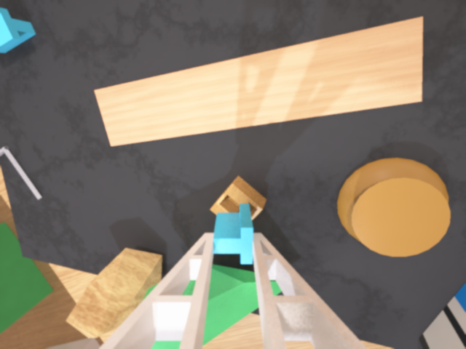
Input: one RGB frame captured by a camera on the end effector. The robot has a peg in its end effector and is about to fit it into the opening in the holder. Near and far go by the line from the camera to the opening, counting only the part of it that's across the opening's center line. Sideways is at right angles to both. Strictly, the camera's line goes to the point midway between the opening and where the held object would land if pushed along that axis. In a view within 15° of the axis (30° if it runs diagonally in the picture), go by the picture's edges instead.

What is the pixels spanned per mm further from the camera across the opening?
1.4

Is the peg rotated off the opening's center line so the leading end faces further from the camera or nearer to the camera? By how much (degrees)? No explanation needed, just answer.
11 degrees further

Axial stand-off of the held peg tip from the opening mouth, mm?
10.5 mm

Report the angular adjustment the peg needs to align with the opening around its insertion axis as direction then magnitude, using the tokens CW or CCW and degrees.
CW 38

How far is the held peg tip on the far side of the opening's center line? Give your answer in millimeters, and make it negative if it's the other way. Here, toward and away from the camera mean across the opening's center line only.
0.1

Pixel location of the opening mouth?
(235, 209)

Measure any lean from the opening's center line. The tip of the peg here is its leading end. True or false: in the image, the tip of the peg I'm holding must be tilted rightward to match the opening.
True

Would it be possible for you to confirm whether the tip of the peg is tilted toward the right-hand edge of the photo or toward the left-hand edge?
It is tilted toward the left-hand edge.

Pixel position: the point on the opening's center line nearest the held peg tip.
(231, 217)

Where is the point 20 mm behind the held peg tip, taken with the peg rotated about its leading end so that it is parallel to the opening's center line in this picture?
(223, 235)

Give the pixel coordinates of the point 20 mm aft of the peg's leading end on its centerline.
(233, 233)

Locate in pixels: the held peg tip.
(233, 218)
